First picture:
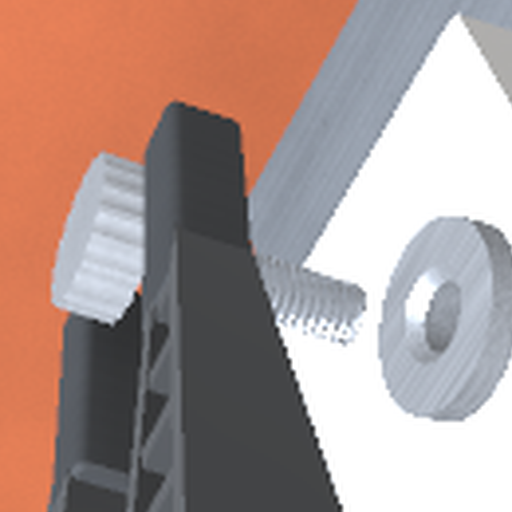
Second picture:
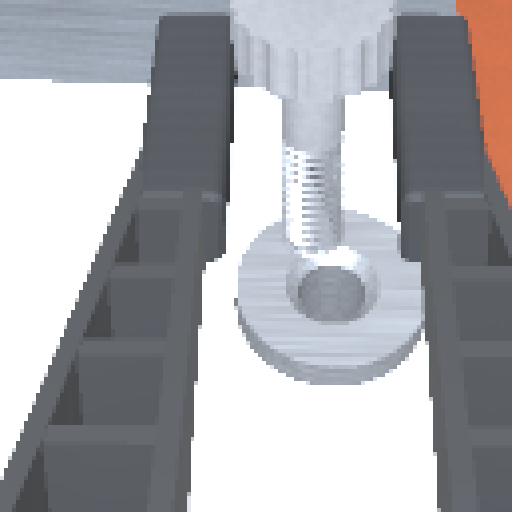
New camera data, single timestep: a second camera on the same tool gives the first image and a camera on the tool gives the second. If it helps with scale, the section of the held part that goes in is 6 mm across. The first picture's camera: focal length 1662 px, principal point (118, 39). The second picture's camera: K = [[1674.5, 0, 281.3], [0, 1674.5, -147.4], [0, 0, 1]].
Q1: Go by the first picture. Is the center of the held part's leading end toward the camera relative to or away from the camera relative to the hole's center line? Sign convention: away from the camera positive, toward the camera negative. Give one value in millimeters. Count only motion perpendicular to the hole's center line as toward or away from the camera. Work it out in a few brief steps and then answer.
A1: The first picture: tip at (353, 315), hole at (432, 313)
The second picture: tip at (312, 237), hole at (332, 284)
Let g be the gap along the axis, d the offset away from the first picture's camera, and s the offset downward in the first picture
s ≈ 1.9 mm
In the first picture it looks 6.9 mm out along the axis: 0.86 g + 0.52 d = 6.9
In the second picture it looks -2.2 mm across the axis (right is positive): -0.64 d - 0.77 s = -2.2
Solving: g = 7.3 mm, d = 1.2 mm
Answer: 1.2
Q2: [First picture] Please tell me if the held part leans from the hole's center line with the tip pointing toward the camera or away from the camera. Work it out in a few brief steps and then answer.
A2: If it were straight, the held part would be seen about 61° from end-on
It's seen about 70° from end-on
Its rear end leans 70 - 61 = 9° away from the camera, so its tip points toward the camera
Answer: toward
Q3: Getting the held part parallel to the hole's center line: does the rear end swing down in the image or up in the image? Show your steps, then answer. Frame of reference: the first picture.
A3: Tip at (353, 315)
20 mm back along its center line: (150, 251)
If it were straight, that would be at (156, 268)
The difference has a component of 15.1 px up in the image
At about 11.34 px/mm, that's 15.1 / 11.34 = 1.3 mm
Its rear end leans asin(1.3 / 20) = 4° that way, so its tip points down in the image
Answer: down
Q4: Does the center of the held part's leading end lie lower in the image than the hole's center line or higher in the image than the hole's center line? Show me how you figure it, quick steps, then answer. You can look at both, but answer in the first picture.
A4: Tip at (353, 315), hole at (432, 313)
Gap along the axis ≈ 7.3 mm
Pushed straight in, it lands at (421, 332)
Its miss has a component of 20.6 px down in the image
Scale that way ≈ 10.85 px/mm
Offset = 20.6 / 10.85 = 1.9 mm
Answer: lower
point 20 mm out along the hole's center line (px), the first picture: (240, 266)
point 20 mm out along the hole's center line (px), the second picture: (342, 147)
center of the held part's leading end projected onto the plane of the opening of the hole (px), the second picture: (309, 284)
